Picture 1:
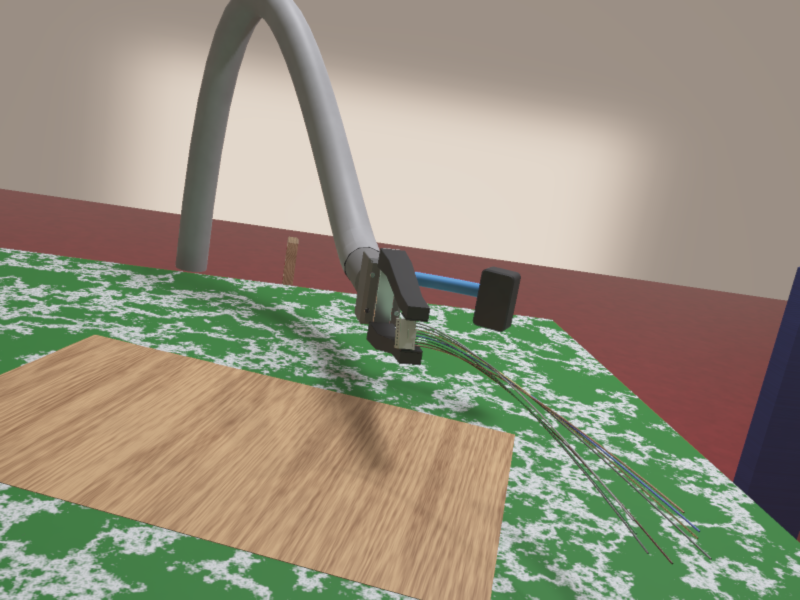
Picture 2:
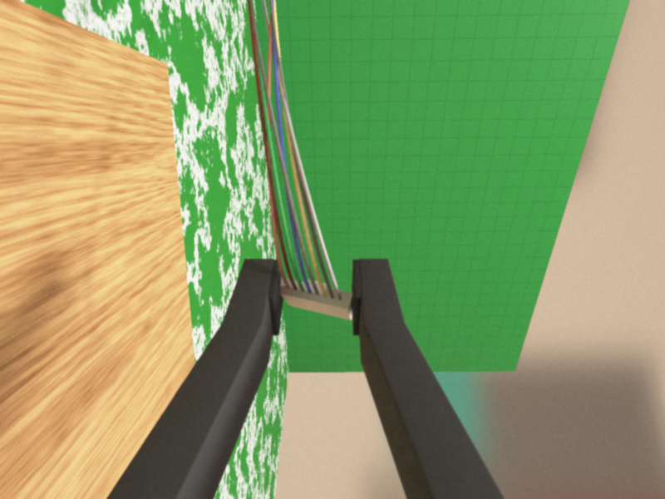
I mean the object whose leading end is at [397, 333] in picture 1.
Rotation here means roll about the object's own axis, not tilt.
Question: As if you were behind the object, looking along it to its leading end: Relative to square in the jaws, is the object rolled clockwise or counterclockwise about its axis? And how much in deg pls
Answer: 15° clockwise
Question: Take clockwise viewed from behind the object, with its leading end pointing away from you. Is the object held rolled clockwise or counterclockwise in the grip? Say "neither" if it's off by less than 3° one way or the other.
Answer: Clockwise
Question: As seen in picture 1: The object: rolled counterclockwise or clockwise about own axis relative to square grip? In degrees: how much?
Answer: 15° counterclockwise
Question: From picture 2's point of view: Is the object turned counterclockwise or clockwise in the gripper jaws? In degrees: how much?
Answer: 15° clockwise
